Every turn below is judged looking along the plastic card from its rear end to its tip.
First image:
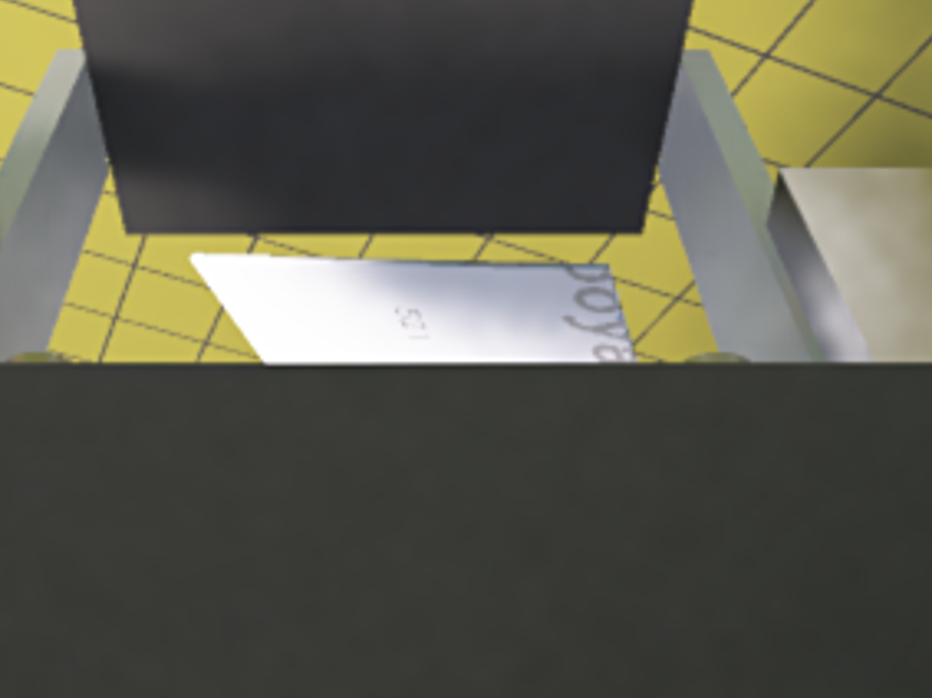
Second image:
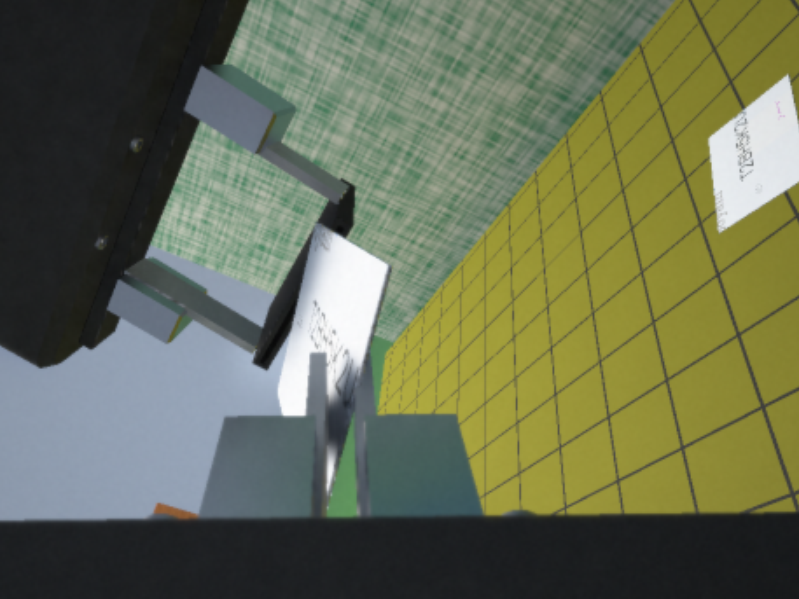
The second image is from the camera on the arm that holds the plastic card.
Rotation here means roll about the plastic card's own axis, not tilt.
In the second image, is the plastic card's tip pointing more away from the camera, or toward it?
Away
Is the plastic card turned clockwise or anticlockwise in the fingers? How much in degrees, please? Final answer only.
Clockwise, 15 degrees
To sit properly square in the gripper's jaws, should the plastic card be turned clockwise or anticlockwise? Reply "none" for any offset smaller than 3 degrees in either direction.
Anticlockwise
